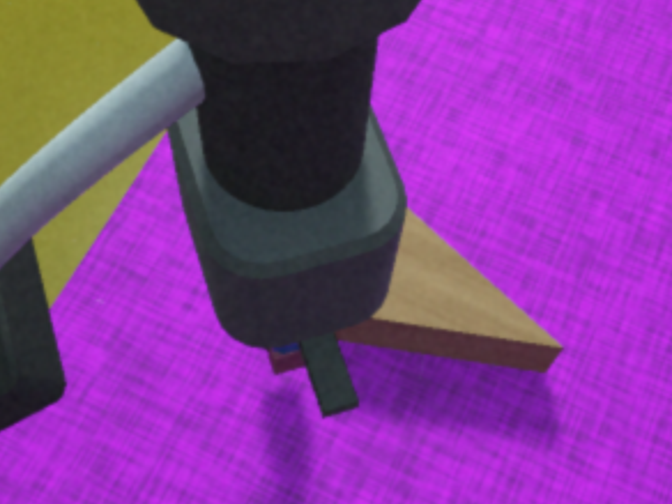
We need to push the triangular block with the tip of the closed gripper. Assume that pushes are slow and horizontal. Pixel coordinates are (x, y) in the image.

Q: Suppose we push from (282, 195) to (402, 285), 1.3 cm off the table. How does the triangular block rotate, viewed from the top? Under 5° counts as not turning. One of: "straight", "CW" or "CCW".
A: straight
